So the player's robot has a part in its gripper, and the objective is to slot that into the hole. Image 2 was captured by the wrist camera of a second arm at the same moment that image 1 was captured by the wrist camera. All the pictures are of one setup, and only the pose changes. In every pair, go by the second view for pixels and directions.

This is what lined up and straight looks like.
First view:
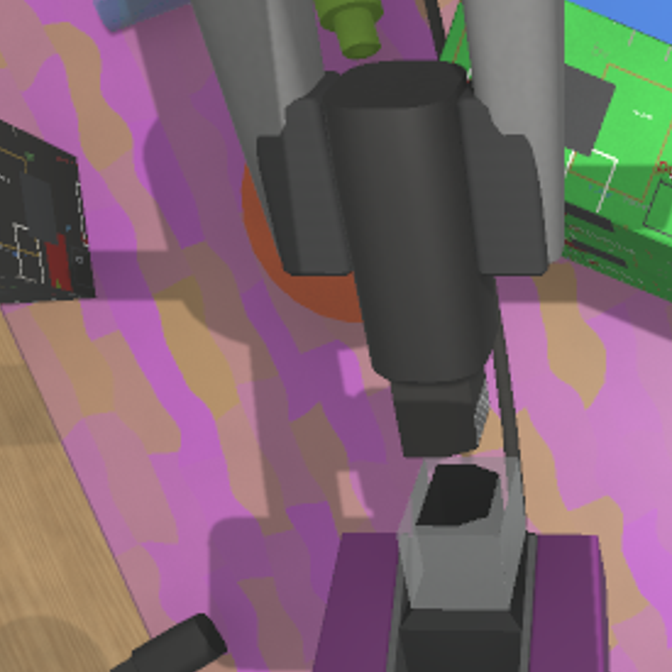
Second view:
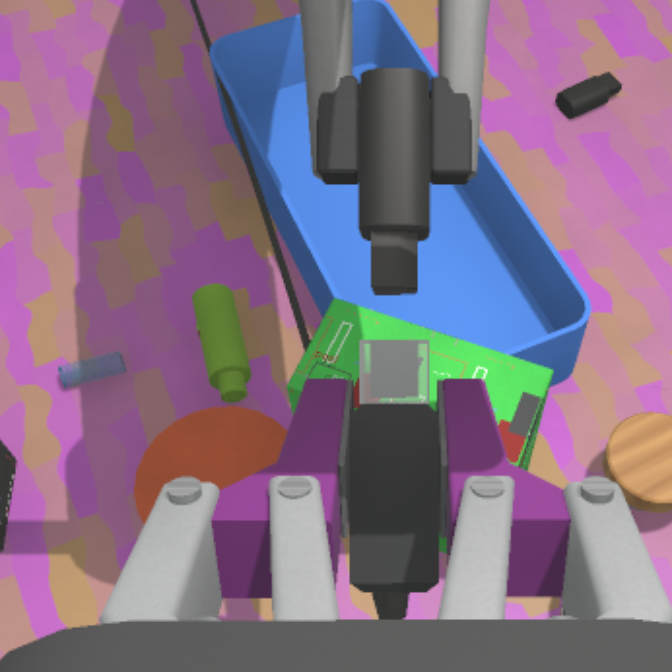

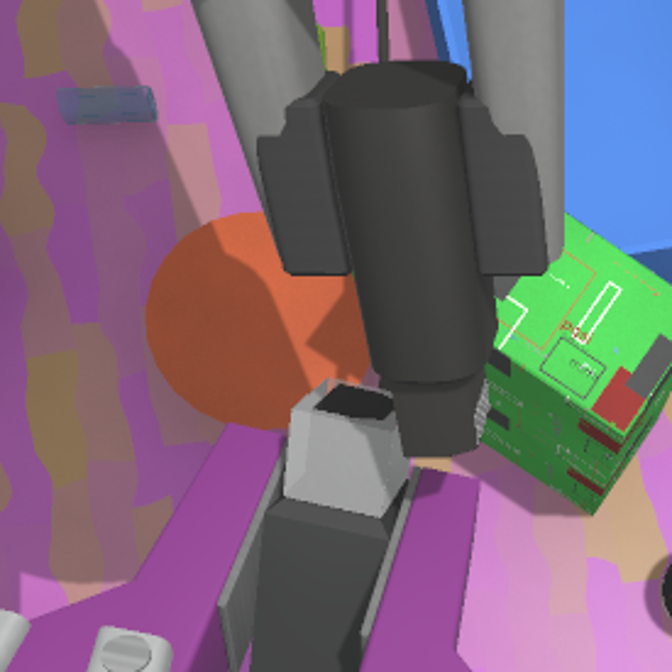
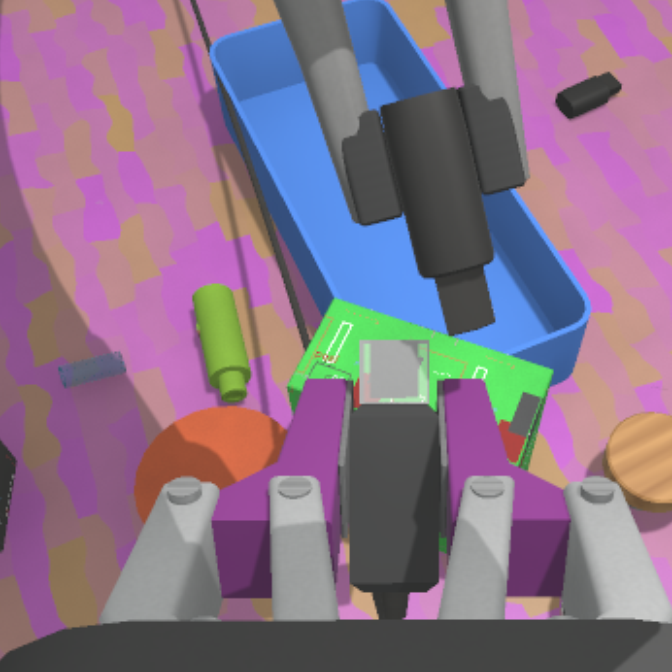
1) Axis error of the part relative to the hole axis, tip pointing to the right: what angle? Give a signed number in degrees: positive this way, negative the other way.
+13.7
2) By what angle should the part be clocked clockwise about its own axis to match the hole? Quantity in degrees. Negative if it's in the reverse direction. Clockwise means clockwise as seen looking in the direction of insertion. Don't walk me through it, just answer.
-1.0
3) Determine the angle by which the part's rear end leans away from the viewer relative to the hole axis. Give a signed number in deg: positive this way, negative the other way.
-16.1
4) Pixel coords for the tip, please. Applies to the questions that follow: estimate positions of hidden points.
(469, 322)
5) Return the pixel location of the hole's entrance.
(394, 341)
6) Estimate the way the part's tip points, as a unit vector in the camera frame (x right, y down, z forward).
[0.24, 0.92, 0.30]

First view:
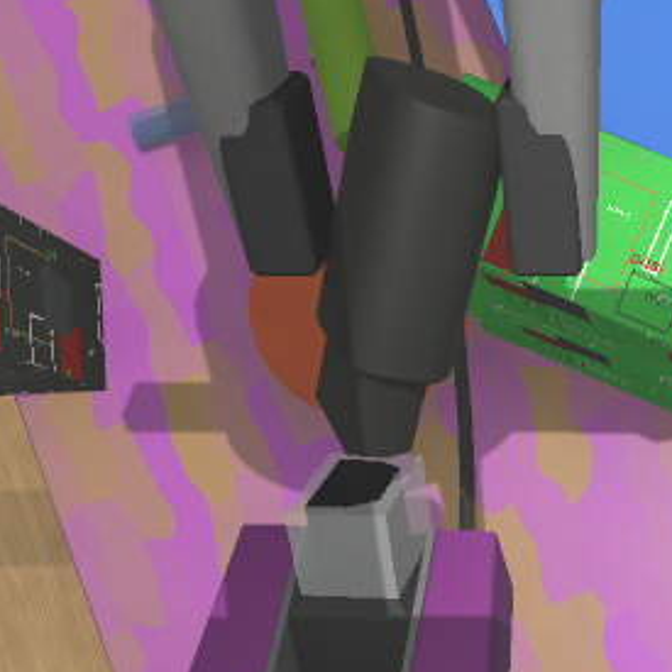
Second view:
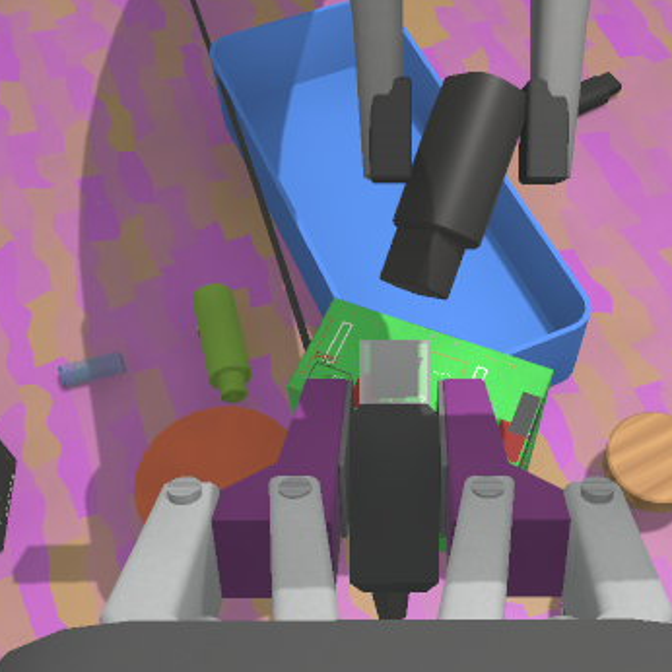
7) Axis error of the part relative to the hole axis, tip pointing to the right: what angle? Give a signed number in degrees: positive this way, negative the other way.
-19.5
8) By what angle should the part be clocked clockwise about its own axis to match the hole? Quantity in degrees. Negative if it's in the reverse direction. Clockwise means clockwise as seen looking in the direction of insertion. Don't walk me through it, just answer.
+32.4
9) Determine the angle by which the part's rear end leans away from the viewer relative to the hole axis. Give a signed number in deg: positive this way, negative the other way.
+0.9
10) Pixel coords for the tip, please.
(415, 290)
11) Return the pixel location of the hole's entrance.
(394, 341)
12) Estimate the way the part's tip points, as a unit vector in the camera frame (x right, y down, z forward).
[-0.33, 0.94, 0.02]

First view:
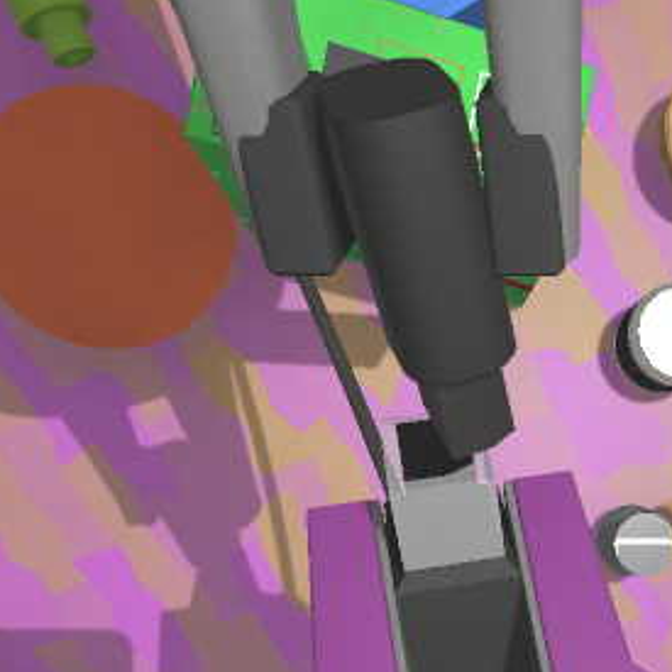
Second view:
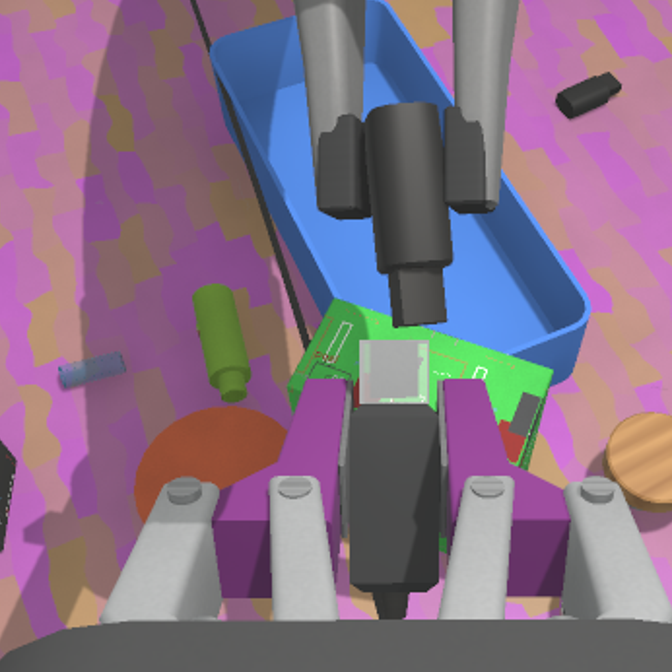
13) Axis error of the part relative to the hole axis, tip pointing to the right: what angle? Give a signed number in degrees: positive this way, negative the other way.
+5.6
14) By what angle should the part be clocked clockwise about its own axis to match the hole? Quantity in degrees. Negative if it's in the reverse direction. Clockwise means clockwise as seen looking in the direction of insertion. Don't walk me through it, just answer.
+9.4
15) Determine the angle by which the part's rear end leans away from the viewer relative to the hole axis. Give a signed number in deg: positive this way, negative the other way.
-2.4
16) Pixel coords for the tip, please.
(420, 325)
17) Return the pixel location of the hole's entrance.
(394, 341)
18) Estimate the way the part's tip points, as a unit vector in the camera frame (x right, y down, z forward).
[0.10, 0.99, 0.08]

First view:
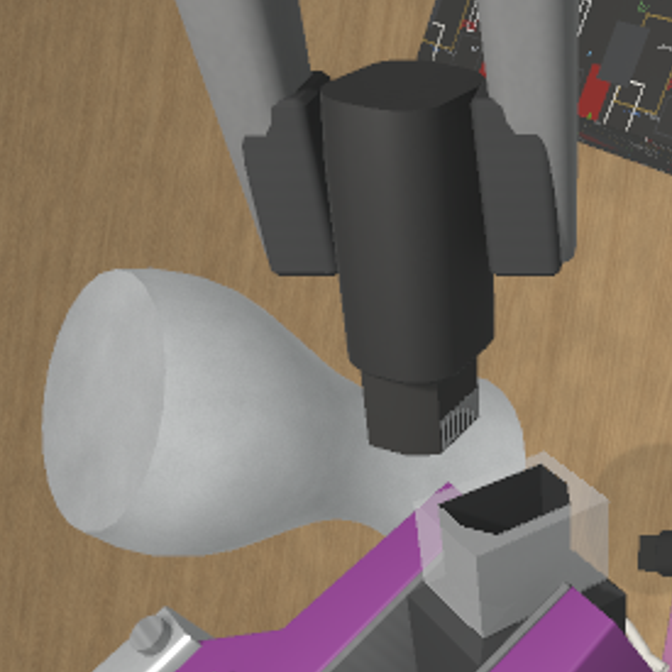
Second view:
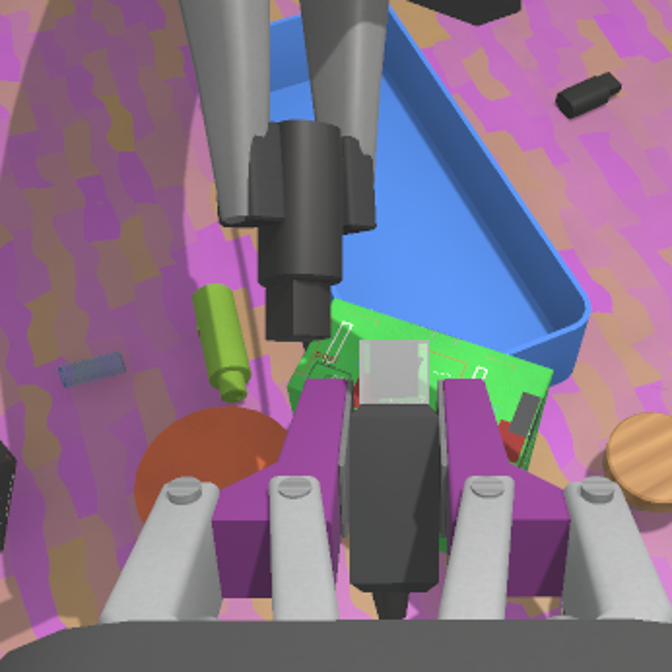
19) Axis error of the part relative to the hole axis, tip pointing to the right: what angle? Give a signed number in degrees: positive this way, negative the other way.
-0.2
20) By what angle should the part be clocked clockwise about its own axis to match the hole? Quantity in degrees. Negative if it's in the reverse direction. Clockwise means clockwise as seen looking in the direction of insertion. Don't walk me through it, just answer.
+29.5
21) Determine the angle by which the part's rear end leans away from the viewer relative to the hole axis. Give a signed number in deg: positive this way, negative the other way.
+2.0
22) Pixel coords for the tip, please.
(299, 339)
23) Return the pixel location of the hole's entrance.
(394, 341)
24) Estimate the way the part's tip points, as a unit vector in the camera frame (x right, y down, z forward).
[0.00, 1.00, 0.01]
